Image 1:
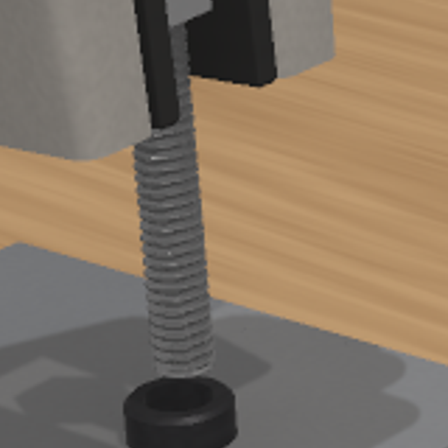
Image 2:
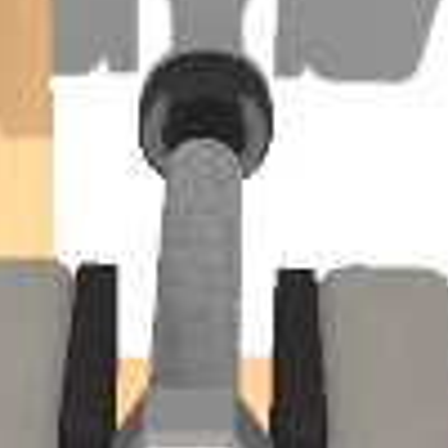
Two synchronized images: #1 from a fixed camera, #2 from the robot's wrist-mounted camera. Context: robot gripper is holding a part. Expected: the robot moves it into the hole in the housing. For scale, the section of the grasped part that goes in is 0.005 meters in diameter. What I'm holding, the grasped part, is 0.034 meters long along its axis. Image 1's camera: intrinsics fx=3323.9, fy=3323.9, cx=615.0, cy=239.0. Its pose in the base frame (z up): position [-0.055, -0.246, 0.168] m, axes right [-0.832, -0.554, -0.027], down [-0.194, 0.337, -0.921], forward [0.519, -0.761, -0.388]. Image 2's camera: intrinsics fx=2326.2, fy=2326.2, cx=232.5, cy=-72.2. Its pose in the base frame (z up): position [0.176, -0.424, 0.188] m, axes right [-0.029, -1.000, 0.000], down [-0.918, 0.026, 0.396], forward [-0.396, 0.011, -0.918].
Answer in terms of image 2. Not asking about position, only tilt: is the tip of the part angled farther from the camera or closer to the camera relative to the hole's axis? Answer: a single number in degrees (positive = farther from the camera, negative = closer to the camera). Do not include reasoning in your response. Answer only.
0
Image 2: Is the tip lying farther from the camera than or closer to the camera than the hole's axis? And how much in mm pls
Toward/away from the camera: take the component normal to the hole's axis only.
farther, 1.0 mm
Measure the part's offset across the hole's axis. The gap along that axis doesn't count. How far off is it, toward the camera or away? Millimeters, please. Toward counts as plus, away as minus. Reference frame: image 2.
-1.0 mm
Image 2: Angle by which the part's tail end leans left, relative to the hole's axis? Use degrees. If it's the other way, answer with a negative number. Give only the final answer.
1
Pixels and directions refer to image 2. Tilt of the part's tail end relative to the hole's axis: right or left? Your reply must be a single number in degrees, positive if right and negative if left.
-1
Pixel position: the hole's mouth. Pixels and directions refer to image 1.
(178, 396)
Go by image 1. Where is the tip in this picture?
(184, 365)
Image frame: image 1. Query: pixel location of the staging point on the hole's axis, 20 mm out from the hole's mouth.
(157, 157)
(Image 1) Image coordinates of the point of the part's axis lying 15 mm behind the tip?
(167, 186)
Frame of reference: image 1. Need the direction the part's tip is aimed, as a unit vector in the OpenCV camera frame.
[0.03, 0.92, 0.40]
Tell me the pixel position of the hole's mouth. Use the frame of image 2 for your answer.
(204, 135)
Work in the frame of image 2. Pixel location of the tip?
(203, 171)
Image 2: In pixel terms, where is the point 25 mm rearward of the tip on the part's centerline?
(193, 404)
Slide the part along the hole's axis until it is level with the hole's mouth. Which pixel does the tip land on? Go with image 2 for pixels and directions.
(204, 148)
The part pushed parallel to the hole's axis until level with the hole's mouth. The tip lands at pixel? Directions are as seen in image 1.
(187, 399)
